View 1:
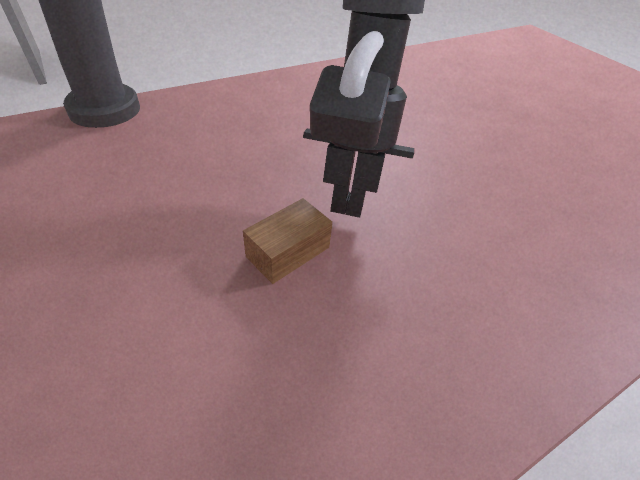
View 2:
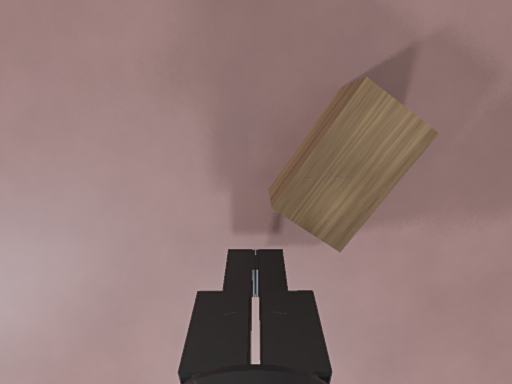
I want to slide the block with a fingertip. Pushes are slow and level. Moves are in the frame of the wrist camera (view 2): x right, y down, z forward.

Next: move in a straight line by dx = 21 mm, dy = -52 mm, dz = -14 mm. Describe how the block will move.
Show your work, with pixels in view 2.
The push goes from (255, 262) to (294, 171).
In view 2, it goes mostly up.
The center of mass is at (340, 165).
The push's line passes left of the center of mass.
Pushing up, left of the center of mass, turns it clockwise.
Answer: It slides, and turns clockwise by about 20° (seen from above).

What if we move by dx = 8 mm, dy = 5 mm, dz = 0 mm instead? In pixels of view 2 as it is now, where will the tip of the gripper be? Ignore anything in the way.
(269, 271)

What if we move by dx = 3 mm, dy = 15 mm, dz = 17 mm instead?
(259, 279)
